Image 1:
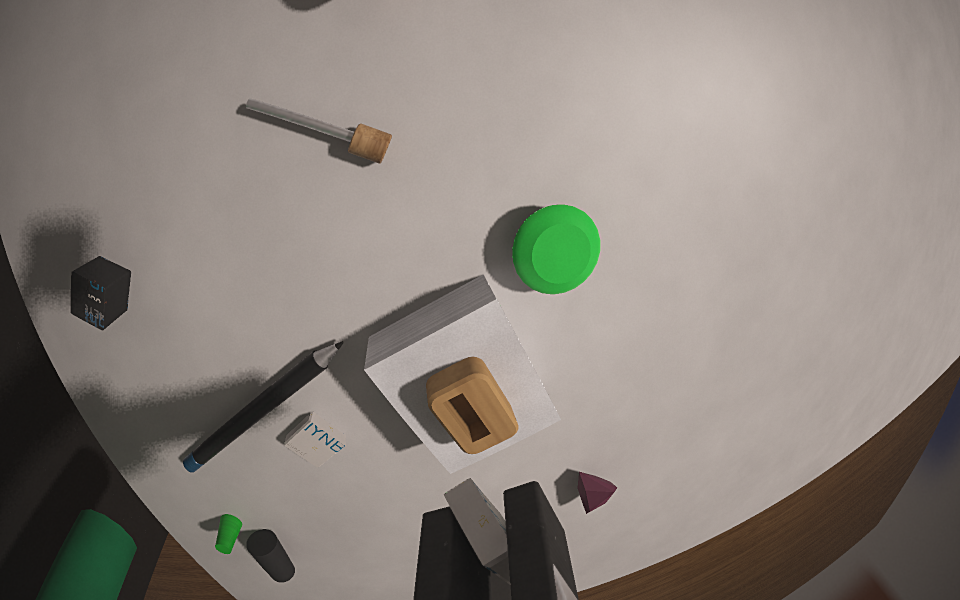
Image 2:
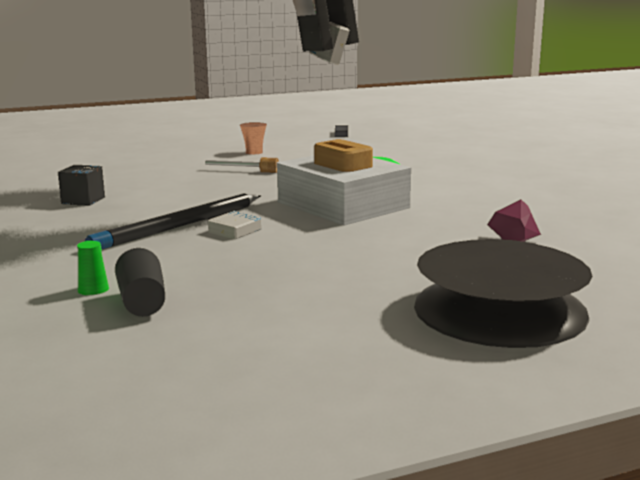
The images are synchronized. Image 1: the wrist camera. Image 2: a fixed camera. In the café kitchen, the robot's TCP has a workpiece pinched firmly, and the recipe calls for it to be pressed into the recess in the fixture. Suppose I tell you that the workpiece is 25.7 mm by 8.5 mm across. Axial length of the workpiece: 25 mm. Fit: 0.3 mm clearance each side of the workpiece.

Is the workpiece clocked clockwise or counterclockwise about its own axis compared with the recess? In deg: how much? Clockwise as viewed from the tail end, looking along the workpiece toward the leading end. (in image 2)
3° clockwise

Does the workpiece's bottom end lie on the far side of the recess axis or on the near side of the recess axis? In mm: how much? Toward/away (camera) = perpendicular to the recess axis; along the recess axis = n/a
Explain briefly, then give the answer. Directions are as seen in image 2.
Image 2: leading end at [323, 59], recess at [338, 145]
Image 1: leading end at [472, 502], recess at [467, 419]
Let g be the gap along the axis, d the offset away from image 2's camera, and s the offset to the right in image 2
s ≈ -10.1 mm
In image 2 it looks 59.7 mm out along the axis: 0.98 g + 0.21 d = 59.7
In image 1 it looks 24.4 mm out along the axis: 0.64 g - 0.71 d + 0.29 s = 24.4
Solving: g = 58.0 mm, d = 13.8 mm
Final answer: 13.8 mm to the far side
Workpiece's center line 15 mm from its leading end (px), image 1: [497, 542]
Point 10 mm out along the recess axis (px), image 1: [471, 434]
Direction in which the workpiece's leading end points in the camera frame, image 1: [-0.44, -0.41, 0.80]
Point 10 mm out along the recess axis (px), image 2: [338, 131]
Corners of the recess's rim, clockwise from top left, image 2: [321, 143], [331, 141], [355, 147], [345, 149]
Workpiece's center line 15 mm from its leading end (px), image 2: [329, 38]
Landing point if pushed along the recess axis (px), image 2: [324, 141]
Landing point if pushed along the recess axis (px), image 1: [450, 389]
